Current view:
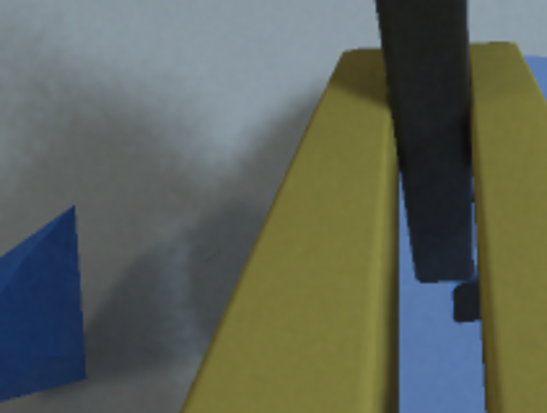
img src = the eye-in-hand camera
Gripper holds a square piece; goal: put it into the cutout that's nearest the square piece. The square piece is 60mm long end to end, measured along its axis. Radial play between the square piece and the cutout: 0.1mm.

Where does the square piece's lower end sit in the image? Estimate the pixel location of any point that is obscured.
(443, 254)

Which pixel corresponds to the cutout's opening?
(476, 292)

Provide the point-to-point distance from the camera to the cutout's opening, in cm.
11.7 cm

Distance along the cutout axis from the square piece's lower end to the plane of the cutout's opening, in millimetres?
12.8 mm

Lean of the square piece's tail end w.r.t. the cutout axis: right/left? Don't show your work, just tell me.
right

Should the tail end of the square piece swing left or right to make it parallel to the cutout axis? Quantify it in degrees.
left, 5°

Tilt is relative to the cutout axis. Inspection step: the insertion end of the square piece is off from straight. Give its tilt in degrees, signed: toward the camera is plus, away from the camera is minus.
2°

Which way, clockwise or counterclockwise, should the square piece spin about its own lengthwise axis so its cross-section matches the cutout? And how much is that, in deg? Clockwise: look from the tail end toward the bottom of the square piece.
counterclockwise, 1°

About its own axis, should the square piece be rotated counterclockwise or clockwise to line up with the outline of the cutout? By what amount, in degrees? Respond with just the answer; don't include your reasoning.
counterclockwise, 1°

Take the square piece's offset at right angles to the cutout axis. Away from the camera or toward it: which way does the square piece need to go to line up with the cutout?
toward

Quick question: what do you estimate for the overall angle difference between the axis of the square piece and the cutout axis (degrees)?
5°
